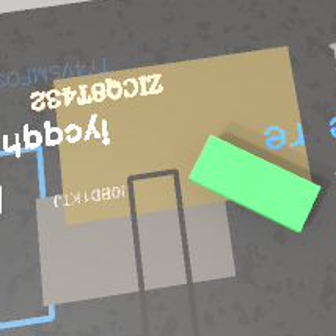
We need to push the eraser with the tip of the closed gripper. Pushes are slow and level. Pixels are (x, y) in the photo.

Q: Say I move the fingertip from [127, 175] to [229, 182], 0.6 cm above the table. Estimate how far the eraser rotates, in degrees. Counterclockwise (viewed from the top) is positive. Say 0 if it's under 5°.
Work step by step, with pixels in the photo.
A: In the photo, it goes mostly right.
The center of mass is at [254, 184].
The push's line passes through the center of mass.
Pushing right, through the center of mass, slides it with almost no turn.
Answer: 0
